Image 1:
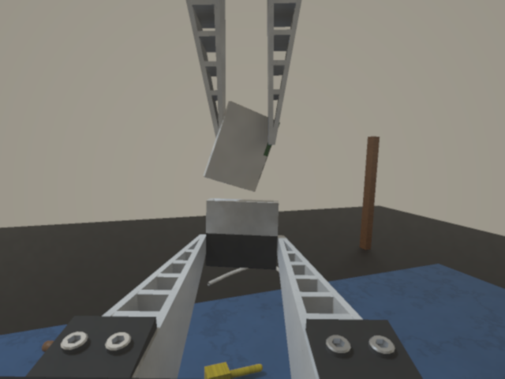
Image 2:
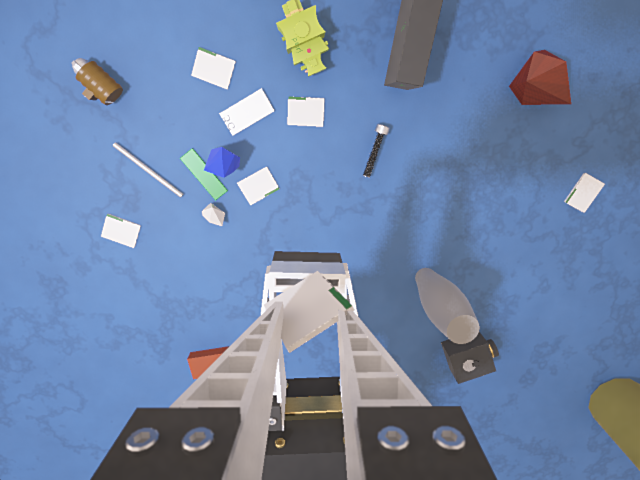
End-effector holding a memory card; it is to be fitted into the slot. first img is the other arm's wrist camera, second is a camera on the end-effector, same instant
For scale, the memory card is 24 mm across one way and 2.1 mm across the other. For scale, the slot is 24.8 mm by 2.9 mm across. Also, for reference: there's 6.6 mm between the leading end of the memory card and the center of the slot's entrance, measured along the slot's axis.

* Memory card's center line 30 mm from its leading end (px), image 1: [253, 116]
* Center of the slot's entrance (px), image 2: [307, 283]
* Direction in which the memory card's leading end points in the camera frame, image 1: [-0.34, 0.93, 0.11]
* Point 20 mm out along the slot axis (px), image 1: [244, 153]
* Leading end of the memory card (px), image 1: [229, 184]
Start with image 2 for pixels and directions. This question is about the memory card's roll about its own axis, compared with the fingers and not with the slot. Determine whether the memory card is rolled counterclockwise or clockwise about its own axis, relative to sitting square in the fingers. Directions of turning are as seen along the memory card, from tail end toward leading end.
Counterclockwise
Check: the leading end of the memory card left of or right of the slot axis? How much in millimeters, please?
Left, 5.9 mm
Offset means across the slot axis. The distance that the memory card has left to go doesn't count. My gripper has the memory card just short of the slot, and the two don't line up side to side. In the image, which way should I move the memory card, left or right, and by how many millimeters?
Right, 5.9 mm
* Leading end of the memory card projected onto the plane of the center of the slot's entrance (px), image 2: [292, 282]
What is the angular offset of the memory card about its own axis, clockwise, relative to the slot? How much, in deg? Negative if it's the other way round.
-28.6
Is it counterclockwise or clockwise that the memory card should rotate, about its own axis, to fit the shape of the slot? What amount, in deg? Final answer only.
Clockwise, 28.6°
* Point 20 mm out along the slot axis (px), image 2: [307, 304]
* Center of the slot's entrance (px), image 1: [243, 200]
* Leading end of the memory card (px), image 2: [291, 289]
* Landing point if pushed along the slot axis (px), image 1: [229, 199]
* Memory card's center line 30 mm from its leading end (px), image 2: [319, 326]
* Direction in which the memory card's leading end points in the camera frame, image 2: [-0.35, -0.27, 0.90]
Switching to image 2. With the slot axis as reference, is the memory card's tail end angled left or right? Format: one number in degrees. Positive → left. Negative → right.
-18.2
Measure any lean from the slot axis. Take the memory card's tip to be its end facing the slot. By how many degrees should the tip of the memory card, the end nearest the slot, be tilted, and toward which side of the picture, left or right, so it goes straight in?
18.2° to the right
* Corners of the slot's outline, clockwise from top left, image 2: [275, 278], [338, 280], [338, 287], [275, 285]
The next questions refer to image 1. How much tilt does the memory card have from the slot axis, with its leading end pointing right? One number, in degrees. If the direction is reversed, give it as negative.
-18.1
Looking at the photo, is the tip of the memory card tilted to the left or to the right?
To the left.
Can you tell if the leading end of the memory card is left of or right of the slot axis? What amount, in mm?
Left, 5.8 mm
